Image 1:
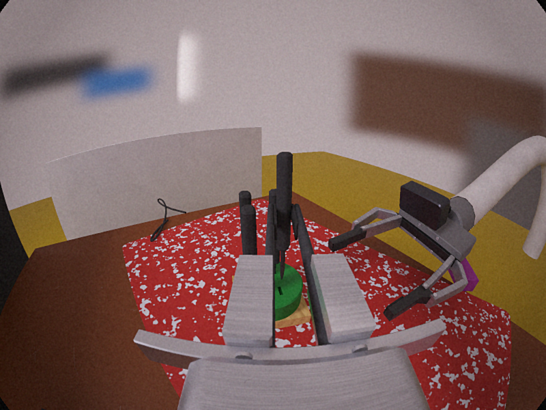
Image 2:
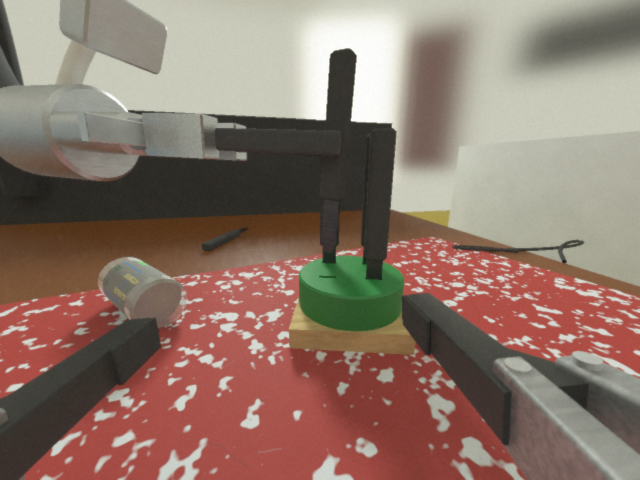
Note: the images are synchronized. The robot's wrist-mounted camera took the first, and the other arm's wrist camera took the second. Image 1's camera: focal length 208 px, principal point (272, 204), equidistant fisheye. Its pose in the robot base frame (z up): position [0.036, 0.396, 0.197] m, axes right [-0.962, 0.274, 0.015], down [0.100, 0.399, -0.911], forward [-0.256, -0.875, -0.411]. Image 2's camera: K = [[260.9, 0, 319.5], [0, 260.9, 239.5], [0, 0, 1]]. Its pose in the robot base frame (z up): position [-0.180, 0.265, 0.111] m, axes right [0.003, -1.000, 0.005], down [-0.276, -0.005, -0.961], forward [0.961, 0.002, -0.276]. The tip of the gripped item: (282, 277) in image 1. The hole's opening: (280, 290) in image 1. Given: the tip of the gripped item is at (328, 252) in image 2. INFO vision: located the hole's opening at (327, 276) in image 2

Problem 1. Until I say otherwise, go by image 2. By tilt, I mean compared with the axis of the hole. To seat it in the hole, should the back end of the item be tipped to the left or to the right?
left
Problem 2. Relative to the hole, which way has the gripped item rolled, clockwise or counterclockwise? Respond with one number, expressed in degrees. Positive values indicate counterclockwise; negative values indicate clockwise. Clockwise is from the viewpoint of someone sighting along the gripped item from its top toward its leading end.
-27
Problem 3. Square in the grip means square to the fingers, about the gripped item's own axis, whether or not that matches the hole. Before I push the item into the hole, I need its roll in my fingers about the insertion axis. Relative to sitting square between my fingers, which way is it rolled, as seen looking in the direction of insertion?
Clockwise
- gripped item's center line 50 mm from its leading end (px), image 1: (283, 232)
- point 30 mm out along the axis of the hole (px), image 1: (281, 269)
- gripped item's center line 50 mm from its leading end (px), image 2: (334, 175)
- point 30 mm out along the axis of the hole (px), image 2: (328, 235)
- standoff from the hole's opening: 0.0185 m
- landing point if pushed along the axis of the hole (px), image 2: (327, 277)
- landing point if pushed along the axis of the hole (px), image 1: (281, 290)
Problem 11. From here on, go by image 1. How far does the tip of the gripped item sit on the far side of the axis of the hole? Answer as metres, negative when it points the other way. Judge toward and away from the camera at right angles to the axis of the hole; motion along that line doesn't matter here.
+0.0006
